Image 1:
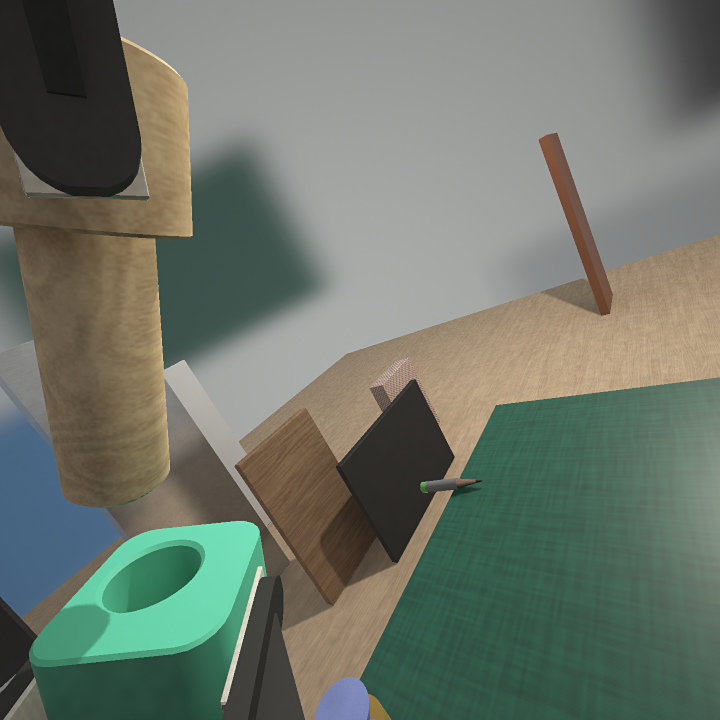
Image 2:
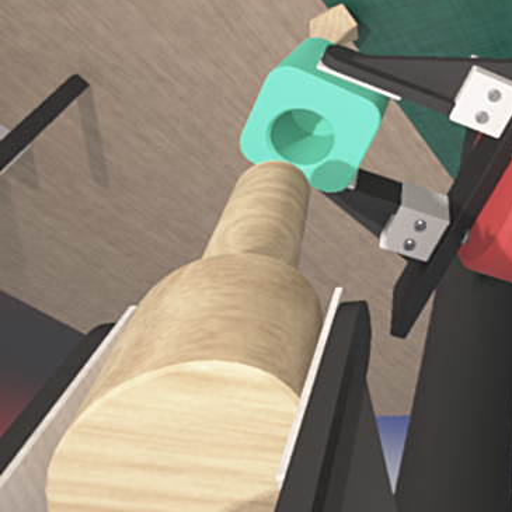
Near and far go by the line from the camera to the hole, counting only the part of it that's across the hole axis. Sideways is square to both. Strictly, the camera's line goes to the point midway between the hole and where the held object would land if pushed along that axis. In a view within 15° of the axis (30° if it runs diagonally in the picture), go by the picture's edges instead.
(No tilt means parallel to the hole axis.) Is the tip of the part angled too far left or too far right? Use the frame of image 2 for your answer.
Too far left
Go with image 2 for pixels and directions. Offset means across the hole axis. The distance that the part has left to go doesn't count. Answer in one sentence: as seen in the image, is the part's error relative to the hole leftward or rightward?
Its error is rightward.
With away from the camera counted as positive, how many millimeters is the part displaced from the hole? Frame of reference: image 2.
1.7 mm
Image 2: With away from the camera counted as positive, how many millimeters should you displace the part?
-1.7 mm
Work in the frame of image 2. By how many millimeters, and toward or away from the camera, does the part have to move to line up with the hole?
1.7 mm toward the camera.
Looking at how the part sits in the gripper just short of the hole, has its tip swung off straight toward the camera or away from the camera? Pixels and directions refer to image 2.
Its tip has swung 12.8° away from the camera.
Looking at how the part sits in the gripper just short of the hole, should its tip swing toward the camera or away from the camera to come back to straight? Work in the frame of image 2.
Its tip should swing 12.8° toward the camera.
